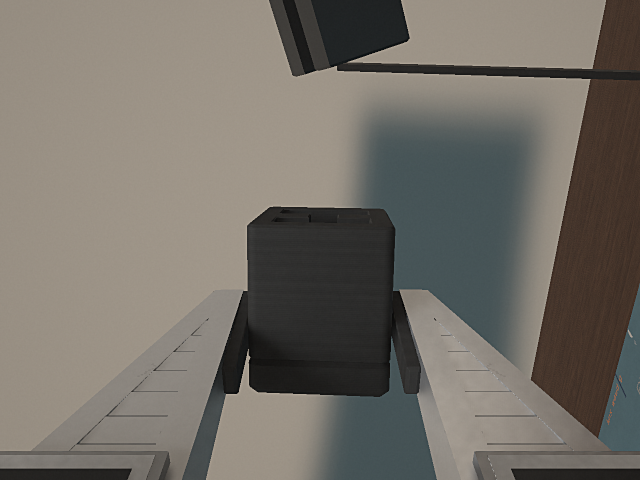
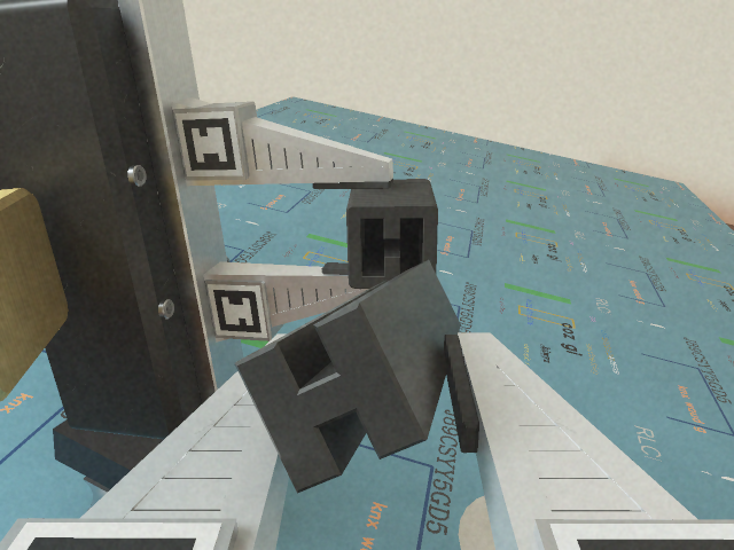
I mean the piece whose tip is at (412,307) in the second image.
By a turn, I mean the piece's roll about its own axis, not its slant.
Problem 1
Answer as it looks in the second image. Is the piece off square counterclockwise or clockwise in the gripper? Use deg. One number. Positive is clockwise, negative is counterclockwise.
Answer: -26
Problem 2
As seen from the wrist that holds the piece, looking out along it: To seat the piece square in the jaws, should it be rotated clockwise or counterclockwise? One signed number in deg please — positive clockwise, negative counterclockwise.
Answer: +26
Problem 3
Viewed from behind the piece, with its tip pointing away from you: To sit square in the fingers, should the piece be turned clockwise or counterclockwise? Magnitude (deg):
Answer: Clockwise, 26 degrees
